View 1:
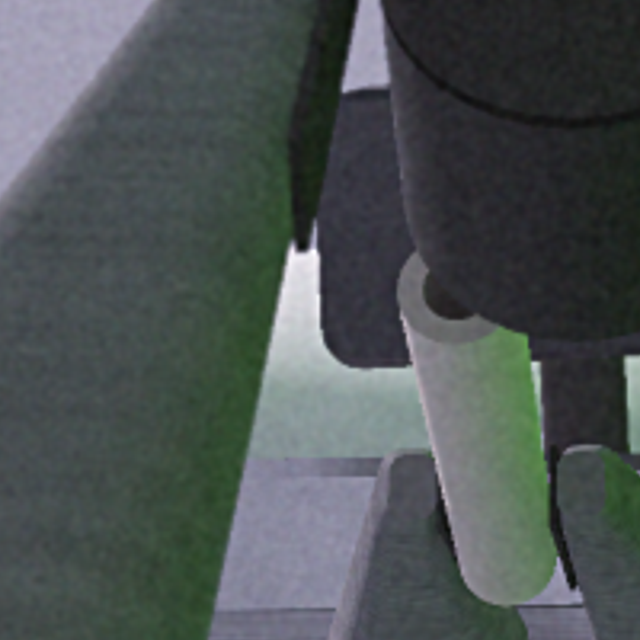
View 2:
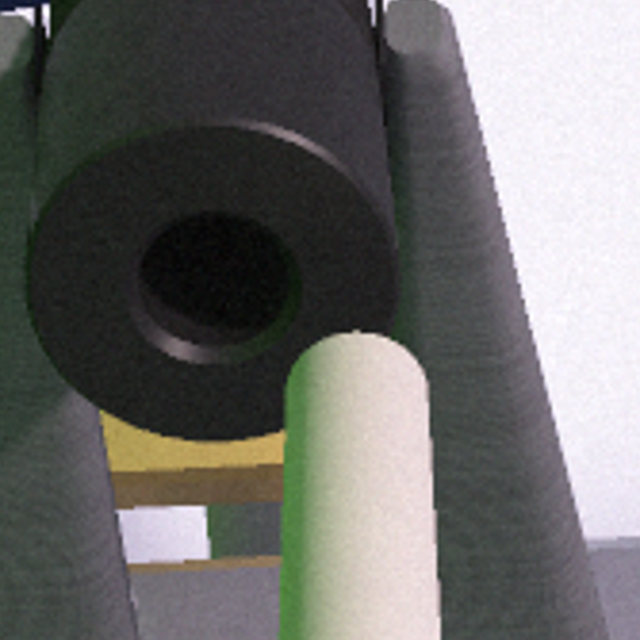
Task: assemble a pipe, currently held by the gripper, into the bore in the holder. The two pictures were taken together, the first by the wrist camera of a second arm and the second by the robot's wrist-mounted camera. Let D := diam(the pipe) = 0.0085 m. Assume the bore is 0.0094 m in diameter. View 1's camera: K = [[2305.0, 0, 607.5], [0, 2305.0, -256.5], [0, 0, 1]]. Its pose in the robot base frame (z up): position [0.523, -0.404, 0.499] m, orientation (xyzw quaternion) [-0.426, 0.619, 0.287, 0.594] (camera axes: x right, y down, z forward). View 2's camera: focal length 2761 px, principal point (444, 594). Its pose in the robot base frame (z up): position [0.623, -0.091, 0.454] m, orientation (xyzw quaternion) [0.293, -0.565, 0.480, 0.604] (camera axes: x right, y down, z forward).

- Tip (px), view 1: (458, 287)
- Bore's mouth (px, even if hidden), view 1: (577, 187)
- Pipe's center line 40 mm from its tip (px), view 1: (500, 512)
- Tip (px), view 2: (356, 394)
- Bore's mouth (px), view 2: (213, 289)
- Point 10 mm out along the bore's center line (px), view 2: (214, 375)
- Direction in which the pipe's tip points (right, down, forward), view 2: [-0.03, -0.56, 0.83]
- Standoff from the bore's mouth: 9 mm
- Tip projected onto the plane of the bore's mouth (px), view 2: (350, 314)
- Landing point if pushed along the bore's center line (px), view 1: (451, 216)
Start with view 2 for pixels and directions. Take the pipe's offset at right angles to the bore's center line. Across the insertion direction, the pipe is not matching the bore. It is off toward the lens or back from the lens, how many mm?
Back from the lens, 2 mm.
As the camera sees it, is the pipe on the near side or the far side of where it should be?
the far side
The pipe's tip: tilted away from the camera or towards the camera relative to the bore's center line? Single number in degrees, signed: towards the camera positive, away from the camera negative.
-3
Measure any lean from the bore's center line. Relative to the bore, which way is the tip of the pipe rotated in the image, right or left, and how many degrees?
Right, 2 degrees
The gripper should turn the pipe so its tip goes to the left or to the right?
So the tip goes to the left.
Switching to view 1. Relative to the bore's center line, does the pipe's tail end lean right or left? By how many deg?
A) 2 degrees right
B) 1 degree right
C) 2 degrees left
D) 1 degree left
A
